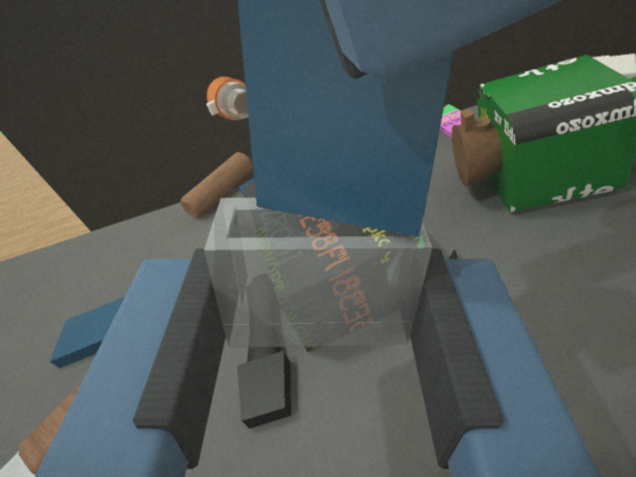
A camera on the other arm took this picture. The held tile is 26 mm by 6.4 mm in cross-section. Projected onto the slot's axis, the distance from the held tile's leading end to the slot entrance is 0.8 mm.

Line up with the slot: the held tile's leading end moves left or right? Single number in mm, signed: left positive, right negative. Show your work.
Tip at [338, 212], slot at [317, 220]
Gap along the axis ≈ 0.8 mm
Pushed straight in, it lands at [338, 216]
Its miss has a component of 20.8 px right
Scale that way ≈ 6.24 px/mm
Offset = 20.8 / 6.24 = 3.3 mm
Answer: 3.3
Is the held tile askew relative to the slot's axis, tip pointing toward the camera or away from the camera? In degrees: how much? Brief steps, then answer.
Tip at [338, 212]
10 mm back along its center line: [341, 152]
If it were straight, that would be at [341, 155]
The difference has a component of 3.4 px away from the camera
At about 3.21 px/mm, that's 3.4 / 3.21 = 1.1 mm
Its back end leans asin(1.1 / 10) = 6° that way, so its tip points toward the camera
Answer: Toward, 6°
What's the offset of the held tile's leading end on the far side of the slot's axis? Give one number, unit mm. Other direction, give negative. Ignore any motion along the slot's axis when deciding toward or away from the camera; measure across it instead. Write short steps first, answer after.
Tip at [338, 212], slot at [317, 220]
Gap along the axis ≈ 0.8 mm
Pushed straight in, it lands at [338, 216]
Its miss has a component of 4.8 px away from the camera
Scale that way ≈ 3.71 px/mm
Offset = 4.8 / 3.71 = 1.3 mm
Answer: 1.3
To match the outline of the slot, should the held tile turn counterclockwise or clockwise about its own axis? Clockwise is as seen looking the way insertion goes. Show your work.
Across its tip, its midline runs from [265, 199] to [421, 226]
Matched to the slot, that would run from [257, 212] to [419, 211]
So it's rolled about 21° clockwise
Answer: Counterclockwise
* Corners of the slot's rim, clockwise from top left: [236, 208], [398, 206], [407, 234], [228, 236]
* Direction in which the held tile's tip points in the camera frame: [-0.01, 0.84, 0.55]
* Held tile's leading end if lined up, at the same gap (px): [317, 216]
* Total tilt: 6°
